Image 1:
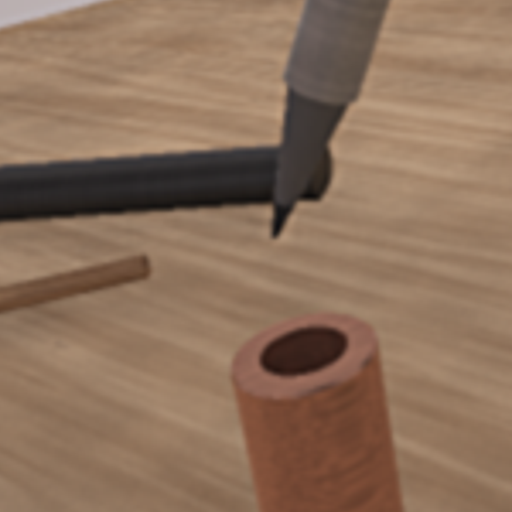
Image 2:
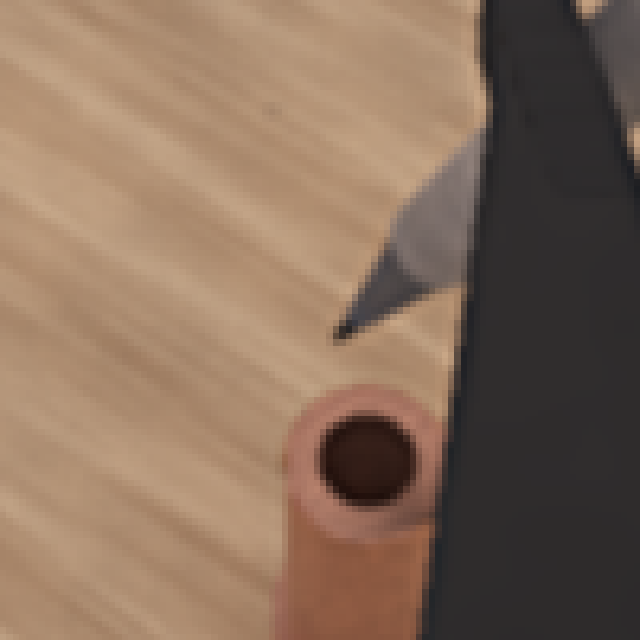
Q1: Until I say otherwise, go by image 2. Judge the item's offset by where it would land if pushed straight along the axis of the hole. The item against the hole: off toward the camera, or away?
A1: away
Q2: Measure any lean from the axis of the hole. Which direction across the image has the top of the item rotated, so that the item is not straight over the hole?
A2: Right
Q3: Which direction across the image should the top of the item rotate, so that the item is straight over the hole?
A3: Left
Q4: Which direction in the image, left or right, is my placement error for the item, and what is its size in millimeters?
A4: Left, 3.8 mm
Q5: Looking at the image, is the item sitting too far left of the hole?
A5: Yes
